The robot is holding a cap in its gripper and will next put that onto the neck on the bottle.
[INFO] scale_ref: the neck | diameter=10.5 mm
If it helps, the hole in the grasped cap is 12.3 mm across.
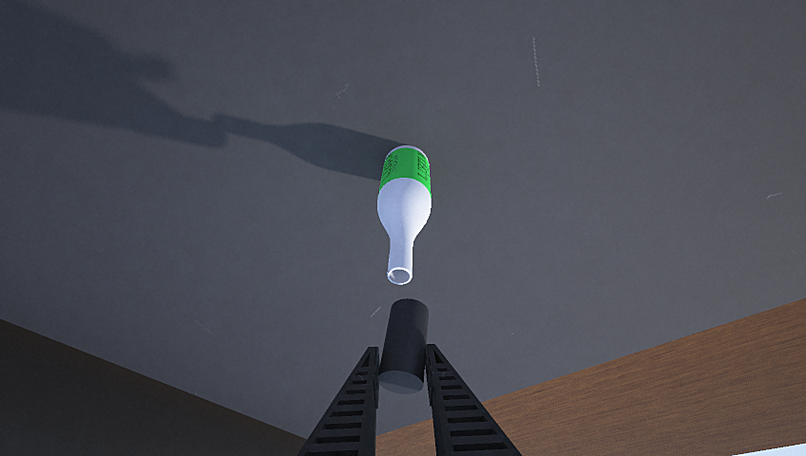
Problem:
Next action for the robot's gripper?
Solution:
Swing the cap's back end 5.1° right, pivoting on its leading end. Move the cap 4.9 mm left and 9.8 mm closer to the camera. Then push it straight on.
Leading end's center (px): [409, 310]
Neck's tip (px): [399, 276]
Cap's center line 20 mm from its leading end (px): [403, 355]
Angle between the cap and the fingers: 14.6°
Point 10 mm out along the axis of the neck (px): [398, 294]
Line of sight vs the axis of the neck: 46.5°
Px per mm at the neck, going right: 2.4
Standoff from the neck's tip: 9.7 mm
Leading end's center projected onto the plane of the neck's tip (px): [410, 292]
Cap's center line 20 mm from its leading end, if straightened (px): [408, 355]
